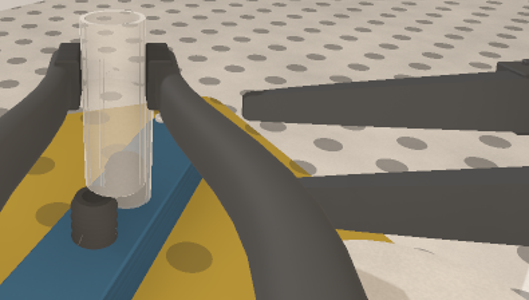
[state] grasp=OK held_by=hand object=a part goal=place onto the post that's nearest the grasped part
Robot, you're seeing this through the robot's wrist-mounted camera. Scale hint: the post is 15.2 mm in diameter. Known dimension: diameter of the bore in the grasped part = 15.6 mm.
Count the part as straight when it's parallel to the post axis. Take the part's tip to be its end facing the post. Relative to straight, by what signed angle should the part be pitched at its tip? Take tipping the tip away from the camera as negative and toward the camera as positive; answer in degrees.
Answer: -2°
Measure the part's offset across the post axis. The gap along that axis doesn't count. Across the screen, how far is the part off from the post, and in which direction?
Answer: 6.7 mm to the right
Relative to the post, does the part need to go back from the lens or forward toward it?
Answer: Back from the lens, 2.5 mm.
